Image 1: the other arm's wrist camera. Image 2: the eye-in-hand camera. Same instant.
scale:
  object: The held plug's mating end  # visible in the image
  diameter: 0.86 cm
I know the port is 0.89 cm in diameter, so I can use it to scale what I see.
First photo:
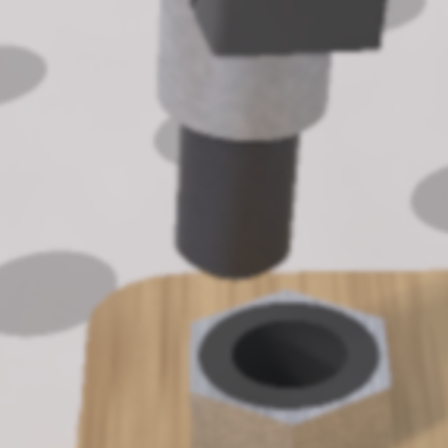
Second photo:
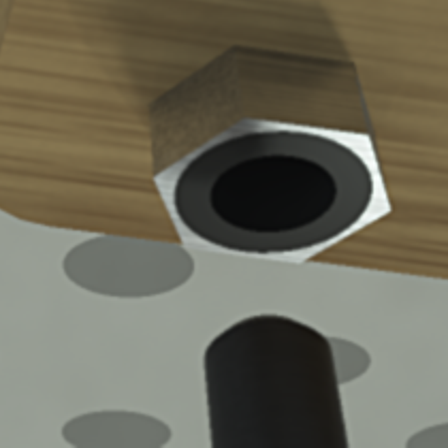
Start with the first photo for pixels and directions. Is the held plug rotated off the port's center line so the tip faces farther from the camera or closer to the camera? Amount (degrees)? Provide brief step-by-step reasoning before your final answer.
If it were straight, the held plug would be seen about 55° from end-on
It's seen about 56° from end-on
Its back end leans 56 - 55 = 1° farther from the camera, so its tip points closer to the camera
Final answer: closer, 1 deg
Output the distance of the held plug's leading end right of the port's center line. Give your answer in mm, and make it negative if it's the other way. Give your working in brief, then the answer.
Tip at (232, 258), port at (289, 354)
Gap along the axis ≈ 9.0 mm
Pushed straight in, it lands at (233, 353)
Its miss has a component of 56.0 px left
Scale that way ≈ 13.21 px/mm
Offset = 56.0 / 13.21 = 4.2 mm
Final answer: -4.2
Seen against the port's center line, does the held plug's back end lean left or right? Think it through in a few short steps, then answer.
Tip at (232, 258)
10 mm back along its center line: (239, 144)
If it were straight, that would be at (230, 145)
The difference has a component of 9.3 px right
At about 14.2 px/mm, that's 9.3 / 14.2 = 0.7 mm
Its back end leans asin(0.7 / 10) = 4° that way, so its tip points left
Final answer: right
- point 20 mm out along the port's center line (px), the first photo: (290, 136)
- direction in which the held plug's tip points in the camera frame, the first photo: [-0.18, 0.81, 0.55]
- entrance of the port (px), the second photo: (273, 194)
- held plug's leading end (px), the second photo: (265, 342)
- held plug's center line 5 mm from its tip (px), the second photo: (274, 409)
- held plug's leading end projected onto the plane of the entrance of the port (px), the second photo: (252, 229)
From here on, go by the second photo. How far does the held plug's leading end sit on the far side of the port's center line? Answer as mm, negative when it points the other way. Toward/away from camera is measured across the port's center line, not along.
3.9
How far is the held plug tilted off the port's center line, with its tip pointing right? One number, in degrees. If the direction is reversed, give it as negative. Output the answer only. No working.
-1
